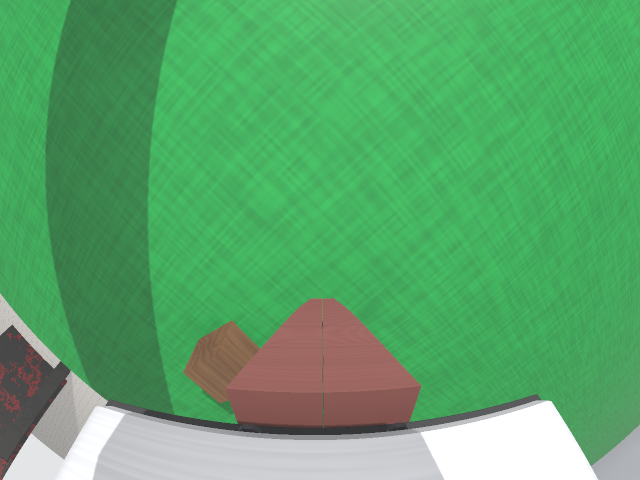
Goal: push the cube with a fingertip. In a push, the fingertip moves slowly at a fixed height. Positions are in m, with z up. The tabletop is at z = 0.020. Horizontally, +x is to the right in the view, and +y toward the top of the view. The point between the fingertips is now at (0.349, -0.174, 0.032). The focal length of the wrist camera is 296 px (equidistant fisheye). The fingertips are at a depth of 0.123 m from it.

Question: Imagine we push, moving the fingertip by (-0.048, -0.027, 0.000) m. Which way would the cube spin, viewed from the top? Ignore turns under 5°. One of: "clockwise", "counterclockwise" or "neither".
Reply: counterclockwise
